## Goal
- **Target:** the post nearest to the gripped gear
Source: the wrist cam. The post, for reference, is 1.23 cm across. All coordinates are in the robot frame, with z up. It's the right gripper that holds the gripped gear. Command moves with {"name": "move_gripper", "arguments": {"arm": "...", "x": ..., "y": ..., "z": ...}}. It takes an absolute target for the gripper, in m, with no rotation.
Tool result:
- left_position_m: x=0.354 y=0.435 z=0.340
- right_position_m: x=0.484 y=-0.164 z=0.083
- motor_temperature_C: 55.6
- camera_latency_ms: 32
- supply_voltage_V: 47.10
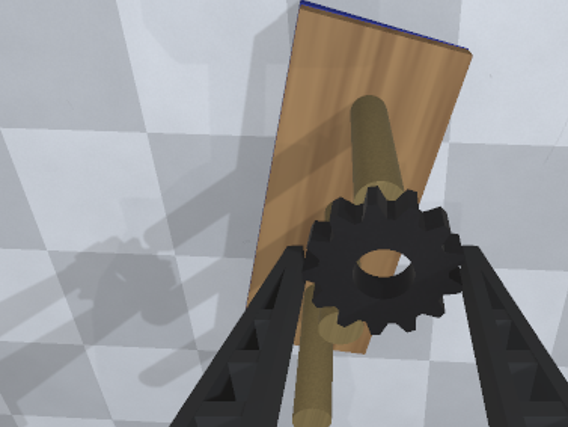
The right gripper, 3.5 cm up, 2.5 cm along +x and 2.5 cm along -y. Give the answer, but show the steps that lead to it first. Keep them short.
Now at x=0.484 y=-0.164 z=0.083
Move by x=0.025 y=-0.025 z=0.035
x: 0.484 + 0.025 = 0.509
y: -0.164 - 0.025 = -0.189
z: 0.083 + 0.035 = 0.118
=> {"name": "move_gripper", "arguments": {"arm": "right", "x": 0.509, "y": -0.189, "z": 0.118}}
